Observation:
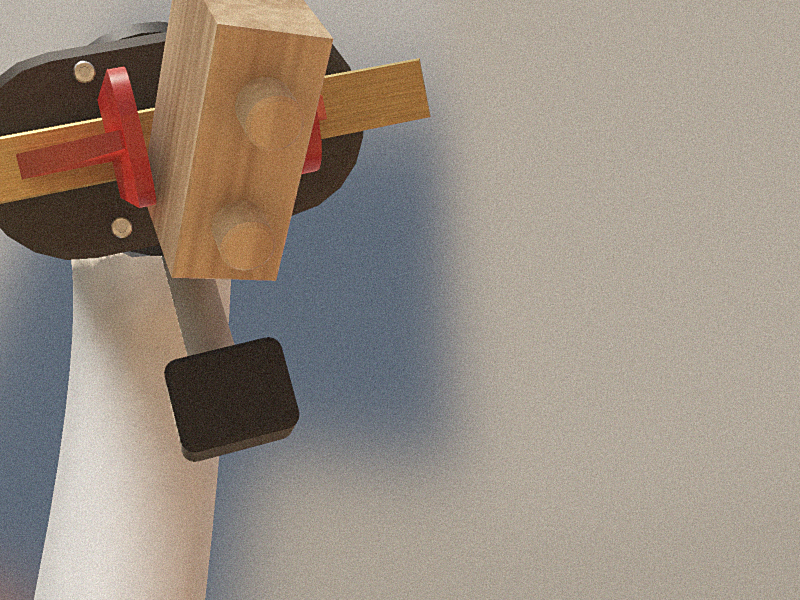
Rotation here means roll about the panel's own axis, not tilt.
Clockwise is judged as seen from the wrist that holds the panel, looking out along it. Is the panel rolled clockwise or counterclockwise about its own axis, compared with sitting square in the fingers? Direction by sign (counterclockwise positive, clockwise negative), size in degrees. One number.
18
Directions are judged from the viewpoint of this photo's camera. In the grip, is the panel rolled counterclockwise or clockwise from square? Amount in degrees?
Clockwise, 18°
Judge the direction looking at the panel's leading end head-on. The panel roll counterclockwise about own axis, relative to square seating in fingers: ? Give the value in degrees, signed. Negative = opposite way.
-18
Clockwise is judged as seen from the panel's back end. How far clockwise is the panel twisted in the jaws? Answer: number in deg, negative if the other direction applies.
-18
